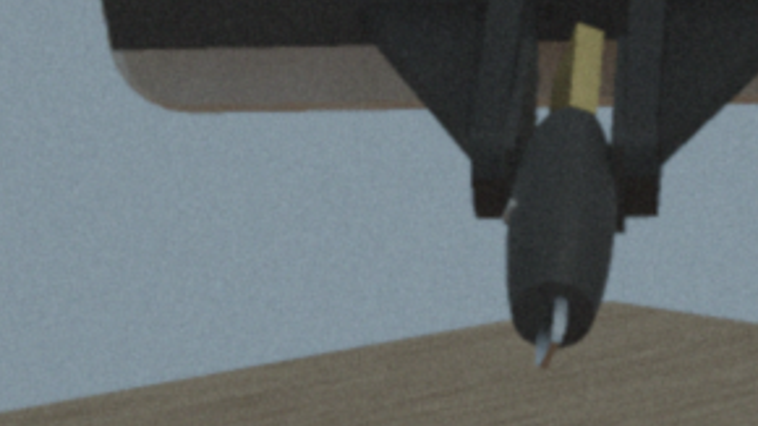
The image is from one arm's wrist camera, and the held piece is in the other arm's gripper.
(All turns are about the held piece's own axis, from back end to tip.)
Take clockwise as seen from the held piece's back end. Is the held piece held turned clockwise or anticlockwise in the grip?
anticlockwise
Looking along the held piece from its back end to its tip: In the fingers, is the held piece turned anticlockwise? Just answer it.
yes
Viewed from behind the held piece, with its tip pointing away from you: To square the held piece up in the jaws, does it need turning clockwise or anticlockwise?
clockwise
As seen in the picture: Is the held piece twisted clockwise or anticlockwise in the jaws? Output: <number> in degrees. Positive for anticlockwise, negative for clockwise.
-24
